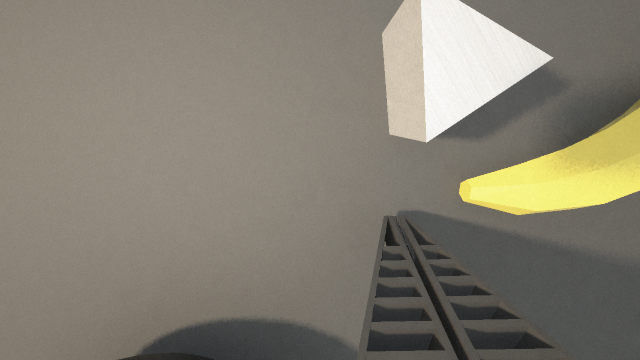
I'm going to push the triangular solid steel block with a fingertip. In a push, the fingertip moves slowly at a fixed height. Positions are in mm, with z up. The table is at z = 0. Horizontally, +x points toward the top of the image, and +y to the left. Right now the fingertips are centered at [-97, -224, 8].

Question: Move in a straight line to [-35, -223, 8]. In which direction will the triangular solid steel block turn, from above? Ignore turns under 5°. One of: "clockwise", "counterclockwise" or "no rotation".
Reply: clockwise

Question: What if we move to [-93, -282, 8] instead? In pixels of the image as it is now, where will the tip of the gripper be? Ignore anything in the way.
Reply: [528, 220]

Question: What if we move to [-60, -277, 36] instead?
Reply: [609, 153]

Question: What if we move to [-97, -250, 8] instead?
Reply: [453, 227]
